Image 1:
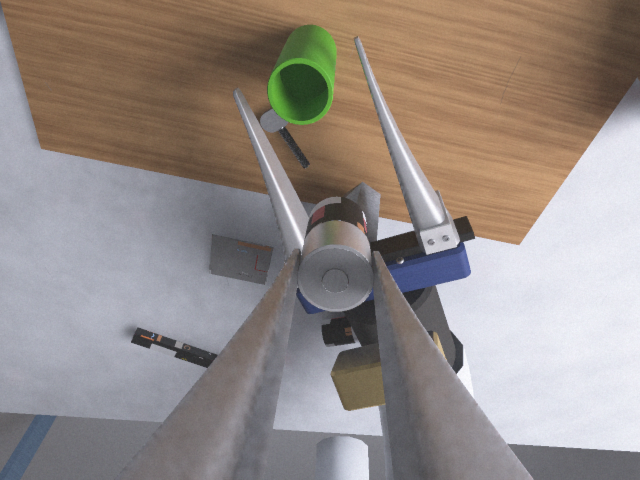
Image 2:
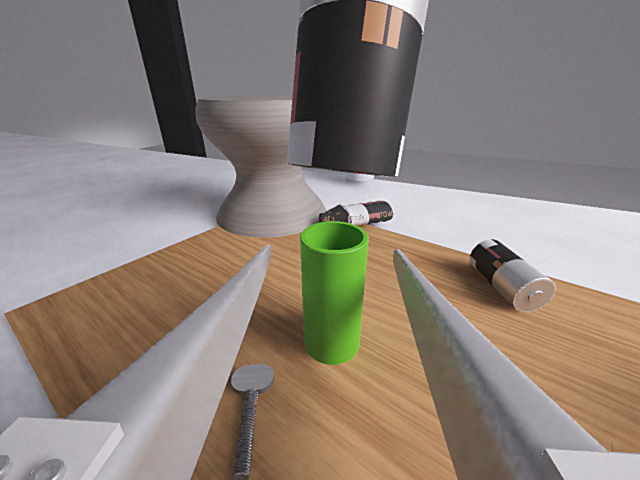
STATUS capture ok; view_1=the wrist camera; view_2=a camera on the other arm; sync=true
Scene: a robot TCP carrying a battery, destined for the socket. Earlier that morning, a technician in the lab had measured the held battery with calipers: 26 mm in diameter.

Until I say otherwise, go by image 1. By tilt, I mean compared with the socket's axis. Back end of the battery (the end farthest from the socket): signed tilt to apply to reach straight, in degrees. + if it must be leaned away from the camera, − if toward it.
15°
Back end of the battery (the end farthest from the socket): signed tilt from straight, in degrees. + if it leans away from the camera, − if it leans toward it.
-15°
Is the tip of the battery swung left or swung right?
It's swung right.
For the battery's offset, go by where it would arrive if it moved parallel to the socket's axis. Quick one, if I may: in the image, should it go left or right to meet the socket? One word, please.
left
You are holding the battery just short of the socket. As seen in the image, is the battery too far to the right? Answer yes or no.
Yes
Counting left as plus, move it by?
24 mm
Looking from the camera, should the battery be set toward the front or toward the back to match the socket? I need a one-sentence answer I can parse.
It should be set toward the front.
